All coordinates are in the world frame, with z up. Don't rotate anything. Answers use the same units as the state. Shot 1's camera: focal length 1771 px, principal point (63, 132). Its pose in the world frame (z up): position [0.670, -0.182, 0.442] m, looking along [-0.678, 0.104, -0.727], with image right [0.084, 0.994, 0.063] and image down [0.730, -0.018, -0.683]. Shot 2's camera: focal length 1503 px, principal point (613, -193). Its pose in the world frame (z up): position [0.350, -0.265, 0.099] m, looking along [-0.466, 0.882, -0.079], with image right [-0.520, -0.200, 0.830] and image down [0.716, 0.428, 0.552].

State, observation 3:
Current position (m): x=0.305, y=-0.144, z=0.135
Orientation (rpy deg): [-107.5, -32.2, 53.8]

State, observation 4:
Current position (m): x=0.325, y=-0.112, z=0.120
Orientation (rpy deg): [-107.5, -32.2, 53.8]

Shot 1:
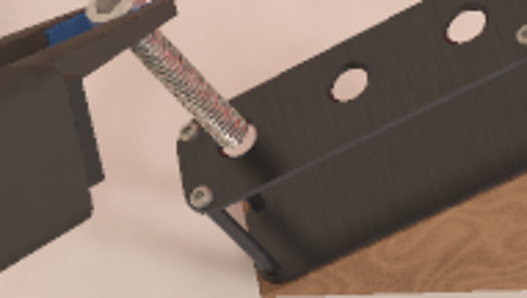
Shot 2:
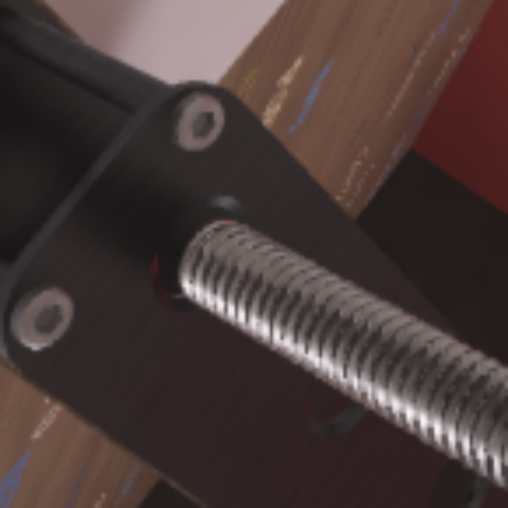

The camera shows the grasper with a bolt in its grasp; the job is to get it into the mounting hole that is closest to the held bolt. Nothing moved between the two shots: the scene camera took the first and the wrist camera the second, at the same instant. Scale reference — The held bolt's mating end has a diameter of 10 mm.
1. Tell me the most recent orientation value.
[-107.5, -32.2, 53.8]
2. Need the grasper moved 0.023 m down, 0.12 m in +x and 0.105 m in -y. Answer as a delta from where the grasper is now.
x=0.120, y=-0.105, z=-0.023
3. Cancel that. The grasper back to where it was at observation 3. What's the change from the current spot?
x=-0.020, y=-0.032, z=0.015
